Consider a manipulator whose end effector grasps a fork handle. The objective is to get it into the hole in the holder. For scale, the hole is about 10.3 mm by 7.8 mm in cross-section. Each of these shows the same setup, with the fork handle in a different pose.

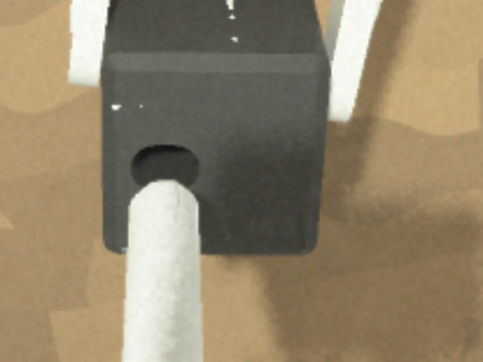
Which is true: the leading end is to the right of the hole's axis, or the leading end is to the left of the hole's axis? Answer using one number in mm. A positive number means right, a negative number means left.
-0.2

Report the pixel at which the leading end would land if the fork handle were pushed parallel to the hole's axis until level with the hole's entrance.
(163, 116)

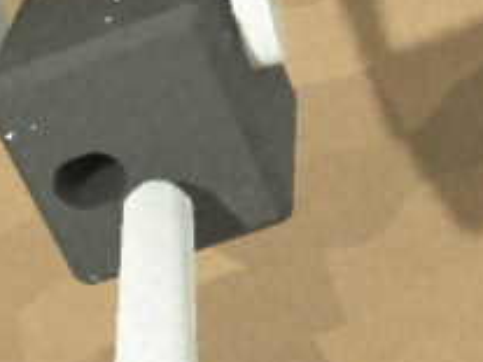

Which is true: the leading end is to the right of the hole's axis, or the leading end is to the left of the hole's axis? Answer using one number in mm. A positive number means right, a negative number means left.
9.2

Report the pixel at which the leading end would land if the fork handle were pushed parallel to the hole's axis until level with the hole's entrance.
(161, 179)

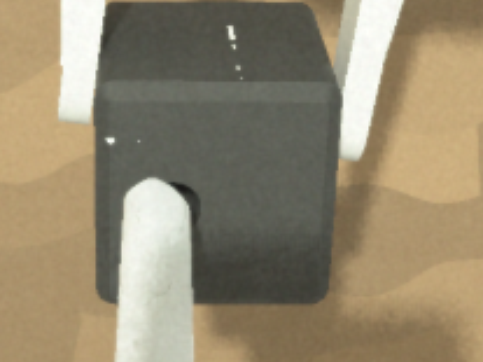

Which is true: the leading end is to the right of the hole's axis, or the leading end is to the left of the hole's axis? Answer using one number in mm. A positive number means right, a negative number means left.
-0.8

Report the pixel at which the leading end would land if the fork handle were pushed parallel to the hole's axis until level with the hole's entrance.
(156, 175)

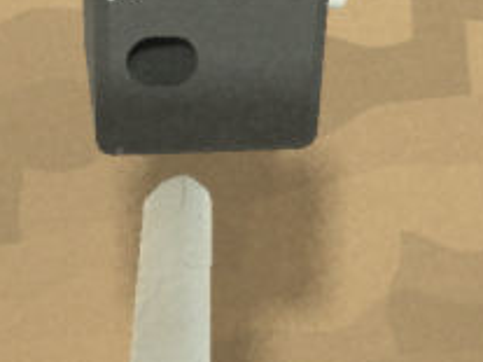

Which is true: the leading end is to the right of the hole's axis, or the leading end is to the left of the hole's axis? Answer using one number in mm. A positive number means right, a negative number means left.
-1.5

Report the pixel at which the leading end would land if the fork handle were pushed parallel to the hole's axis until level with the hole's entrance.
(161, 107)

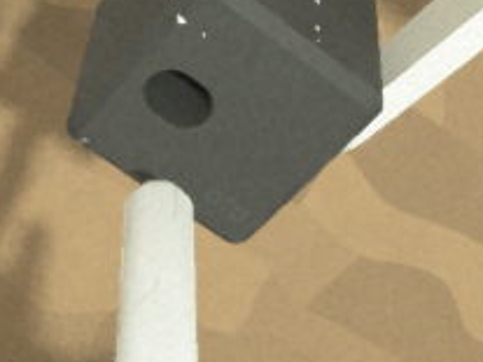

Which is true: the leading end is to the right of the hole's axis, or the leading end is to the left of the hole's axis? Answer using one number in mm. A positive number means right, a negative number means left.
-0.8

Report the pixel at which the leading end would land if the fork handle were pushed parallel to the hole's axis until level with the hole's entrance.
(168, 124)

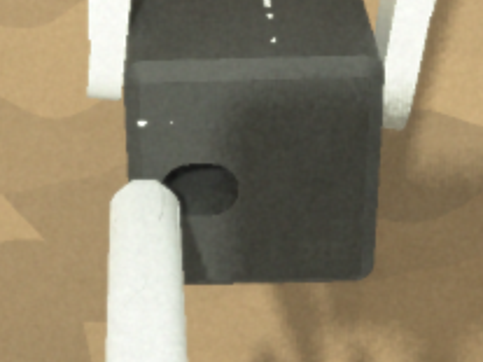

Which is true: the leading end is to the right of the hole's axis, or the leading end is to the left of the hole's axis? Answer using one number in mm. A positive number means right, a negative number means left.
-7.2

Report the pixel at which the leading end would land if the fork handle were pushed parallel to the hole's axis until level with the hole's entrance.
(144, 191)

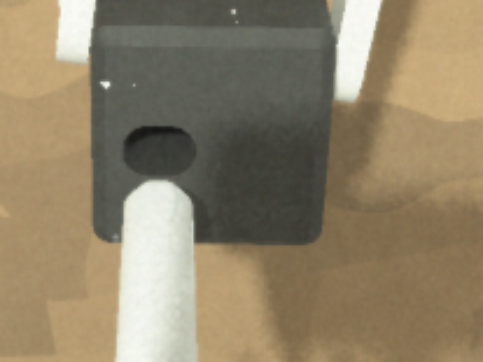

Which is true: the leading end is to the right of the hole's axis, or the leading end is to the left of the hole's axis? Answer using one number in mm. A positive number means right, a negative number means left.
0.0

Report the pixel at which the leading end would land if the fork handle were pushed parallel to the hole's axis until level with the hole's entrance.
(159, 151)
